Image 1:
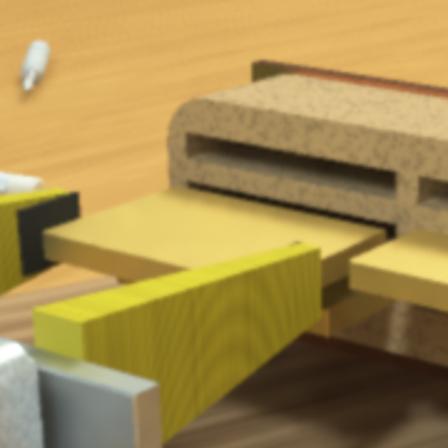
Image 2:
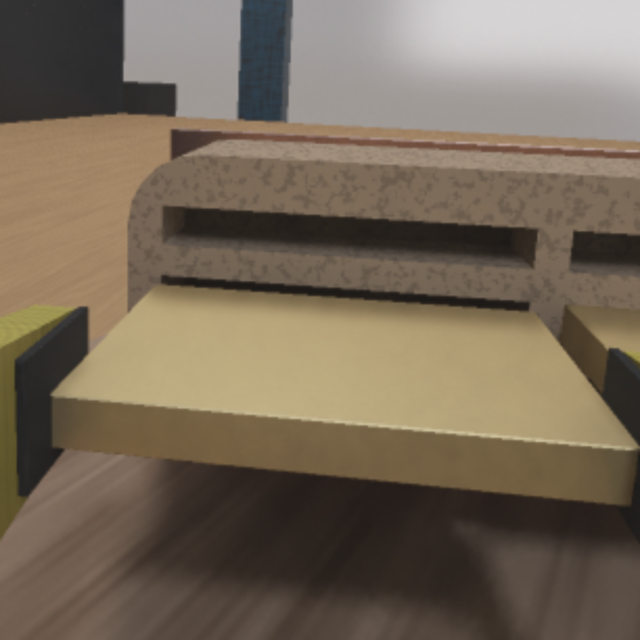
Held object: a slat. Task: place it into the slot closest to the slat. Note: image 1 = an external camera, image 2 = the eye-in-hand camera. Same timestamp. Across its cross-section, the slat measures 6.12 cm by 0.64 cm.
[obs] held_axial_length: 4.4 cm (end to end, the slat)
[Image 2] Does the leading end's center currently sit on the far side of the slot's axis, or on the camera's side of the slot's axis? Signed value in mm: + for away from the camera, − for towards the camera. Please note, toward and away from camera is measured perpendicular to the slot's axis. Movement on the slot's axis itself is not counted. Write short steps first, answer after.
Image 2: leading end at (338, 316), slot at (339, 307)
Image 1: leading end at (277, 220), slot at (287, 215)
Let g be the gap along the axis, d the offset away from image 2's camera, and s the offset to the right in image 2
s ≈ 0.0 mm
In image 2 it looks 1.4 mm out along the axis: 0.3 g + 0.96 d = 1.4
In image 1 it looks 2.7 mm out along the axis: 0.65 g + 0.34 d - 0.68 s = 2.7
Solving: g = 4.1 mm, d = 0.2 mm
Answer: +0.2
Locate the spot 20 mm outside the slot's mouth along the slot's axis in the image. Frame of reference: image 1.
(233, 236)
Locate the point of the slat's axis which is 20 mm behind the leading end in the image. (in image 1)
(222, 242)
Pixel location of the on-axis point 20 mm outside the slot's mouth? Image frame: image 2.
(336, 349)
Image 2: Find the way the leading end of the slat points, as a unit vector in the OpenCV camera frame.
[0.12, -0.18, 0.98]
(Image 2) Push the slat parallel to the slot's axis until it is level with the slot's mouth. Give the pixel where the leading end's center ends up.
(339, 308)
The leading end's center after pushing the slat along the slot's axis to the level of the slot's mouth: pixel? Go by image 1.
(287, 216)
